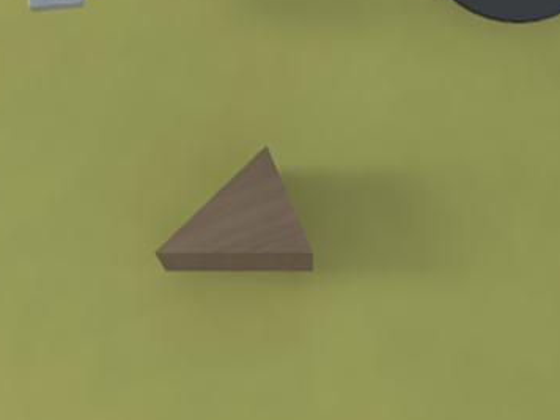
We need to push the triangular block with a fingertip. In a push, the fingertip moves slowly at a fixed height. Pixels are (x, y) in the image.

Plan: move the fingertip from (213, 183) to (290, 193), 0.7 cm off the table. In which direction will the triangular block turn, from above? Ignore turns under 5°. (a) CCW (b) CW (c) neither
b
